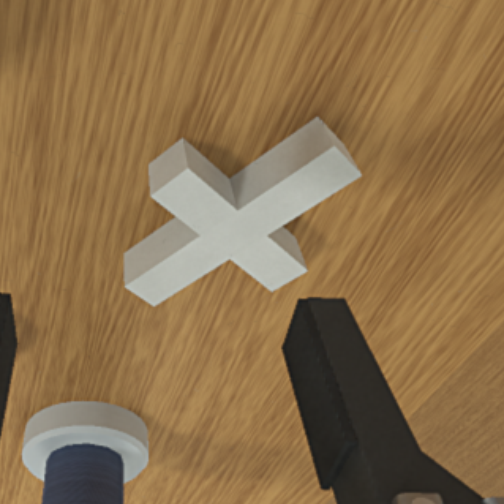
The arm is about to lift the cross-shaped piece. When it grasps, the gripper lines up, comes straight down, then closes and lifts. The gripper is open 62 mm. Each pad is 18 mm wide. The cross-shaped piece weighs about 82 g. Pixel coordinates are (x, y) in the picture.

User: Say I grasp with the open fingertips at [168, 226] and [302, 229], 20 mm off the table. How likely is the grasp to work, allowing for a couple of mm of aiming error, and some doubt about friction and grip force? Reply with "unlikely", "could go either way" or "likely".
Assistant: could go either way
